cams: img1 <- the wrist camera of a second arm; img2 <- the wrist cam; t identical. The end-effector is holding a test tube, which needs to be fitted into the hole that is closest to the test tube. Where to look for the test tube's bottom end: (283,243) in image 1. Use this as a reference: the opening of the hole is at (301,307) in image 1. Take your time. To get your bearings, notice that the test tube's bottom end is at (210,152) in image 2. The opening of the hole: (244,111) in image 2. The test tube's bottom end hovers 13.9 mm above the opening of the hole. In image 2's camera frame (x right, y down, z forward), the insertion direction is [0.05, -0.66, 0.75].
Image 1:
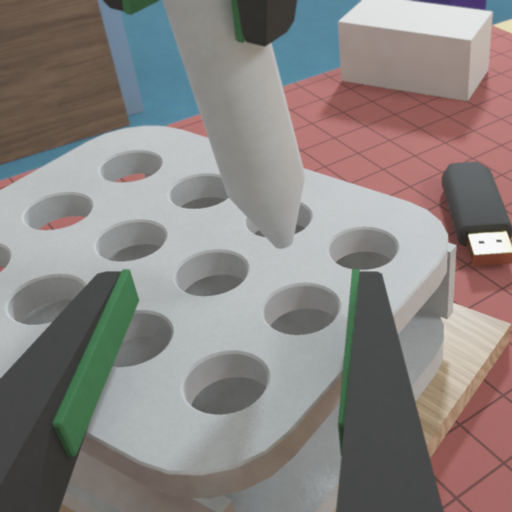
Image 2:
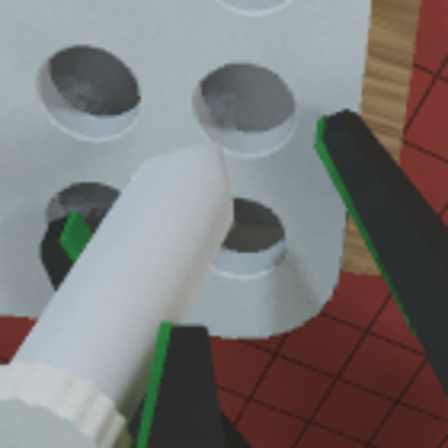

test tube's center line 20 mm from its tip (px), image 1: (255,146)
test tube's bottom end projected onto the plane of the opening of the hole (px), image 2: (223,103)
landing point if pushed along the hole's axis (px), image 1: (291,299)
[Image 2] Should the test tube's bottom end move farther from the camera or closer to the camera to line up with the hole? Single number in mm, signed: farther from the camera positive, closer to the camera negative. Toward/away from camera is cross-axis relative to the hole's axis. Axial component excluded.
0
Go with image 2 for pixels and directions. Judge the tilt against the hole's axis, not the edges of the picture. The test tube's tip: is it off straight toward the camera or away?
Toward, by 3°.
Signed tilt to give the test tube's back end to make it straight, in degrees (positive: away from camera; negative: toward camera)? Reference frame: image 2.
-3°
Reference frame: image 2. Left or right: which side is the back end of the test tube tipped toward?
Left
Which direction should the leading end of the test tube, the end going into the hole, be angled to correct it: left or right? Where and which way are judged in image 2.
left
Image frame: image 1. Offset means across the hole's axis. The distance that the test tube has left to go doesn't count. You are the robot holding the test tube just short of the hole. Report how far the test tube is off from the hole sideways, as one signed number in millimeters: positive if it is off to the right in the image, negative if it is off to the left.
-2 mm
